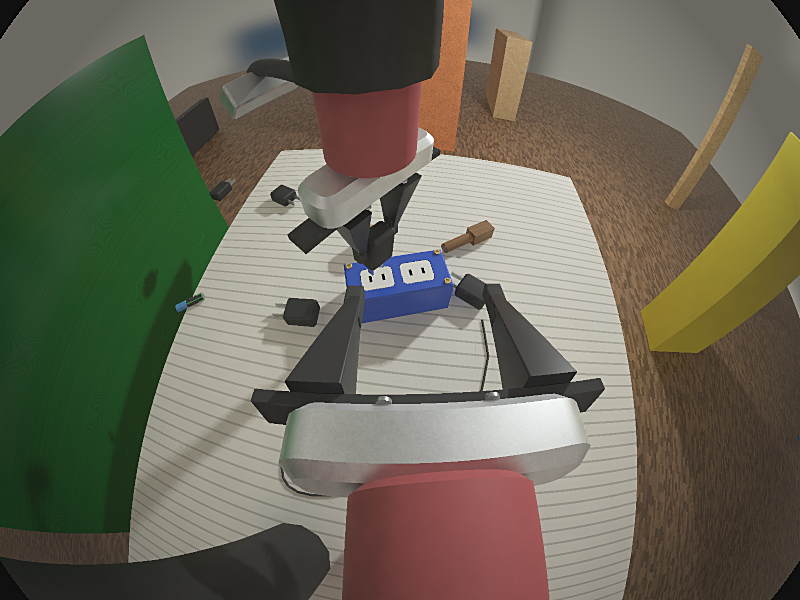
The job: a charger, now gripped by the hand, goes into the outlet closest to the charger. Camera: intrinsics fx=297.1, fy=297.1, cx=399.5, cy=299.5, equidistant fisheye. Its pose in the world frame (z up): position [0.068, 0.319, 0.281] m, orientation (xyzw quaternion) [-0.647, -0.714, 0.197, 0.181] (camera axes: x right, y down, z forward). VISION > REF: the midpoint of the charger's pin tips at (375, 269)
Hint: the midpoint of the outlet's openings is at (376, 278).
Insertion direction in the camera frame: [0.00, 0.52, 0.86]
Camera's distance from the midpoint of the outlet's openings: 29.0 cm
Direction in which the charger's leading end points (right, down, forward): [-0.09, 0.53, 0.85]
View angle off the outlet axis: 35°
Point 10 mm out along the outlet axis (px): (376, 271)
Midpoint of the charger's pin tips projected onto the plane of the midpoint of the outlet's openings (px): (376, 279)
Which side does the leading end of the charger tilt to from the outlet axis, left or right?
Left
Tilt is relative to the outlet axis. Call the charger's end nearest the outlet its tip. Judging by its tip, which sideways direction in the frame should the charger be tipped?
Right
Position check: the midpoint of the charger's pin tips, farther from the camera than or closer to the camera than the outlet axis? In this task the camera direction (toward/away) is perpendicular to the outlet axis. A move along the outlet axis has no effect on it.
Closer
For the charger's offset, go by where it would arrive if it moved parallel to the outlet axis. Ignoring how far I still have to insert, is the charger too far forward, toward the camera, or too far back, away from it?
It's too far forward.
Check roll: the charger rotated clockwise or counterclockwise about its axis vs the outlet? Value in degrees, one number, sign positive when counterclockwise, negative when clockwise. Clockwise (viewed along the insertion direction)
37
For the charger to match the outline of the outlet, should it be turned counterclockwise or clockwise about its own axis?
Clockwise
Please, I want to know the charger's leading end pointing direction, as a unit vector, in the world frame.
[0.02, -0.09, -1.00]
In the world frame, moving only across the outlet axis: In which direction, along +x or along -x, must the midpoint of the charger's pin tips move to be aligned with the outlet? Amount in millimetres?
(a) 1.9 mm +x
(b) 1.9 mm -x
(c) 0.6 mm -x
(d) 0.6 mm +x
b
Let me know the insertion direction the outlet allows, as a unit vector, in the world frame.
[0.00, 0.00, -1.00]
